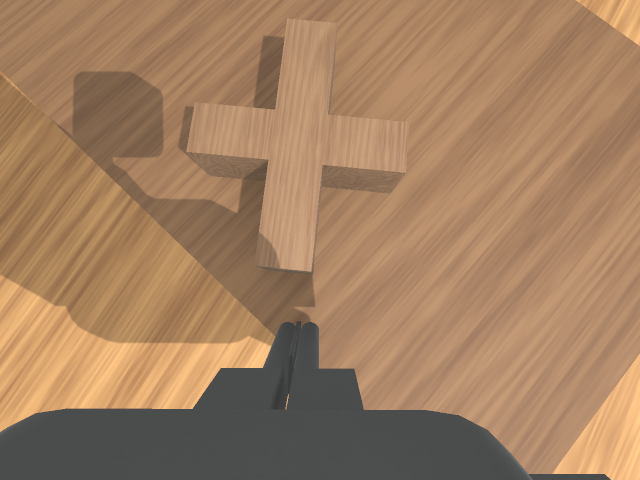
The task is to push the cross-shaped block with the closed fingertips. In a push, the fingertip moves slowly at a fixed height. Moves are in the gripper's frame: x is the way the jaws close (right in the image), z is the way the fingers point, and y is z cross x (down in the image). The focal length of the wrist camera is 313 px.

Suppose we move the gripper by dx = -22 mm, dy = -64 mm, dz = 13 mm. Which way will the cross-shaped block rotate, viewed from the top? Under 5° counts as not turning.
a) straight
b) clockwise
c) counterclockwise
b

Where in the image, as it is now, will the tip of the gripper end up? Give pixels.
[257, 204]

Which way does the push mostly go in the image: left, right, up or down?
up
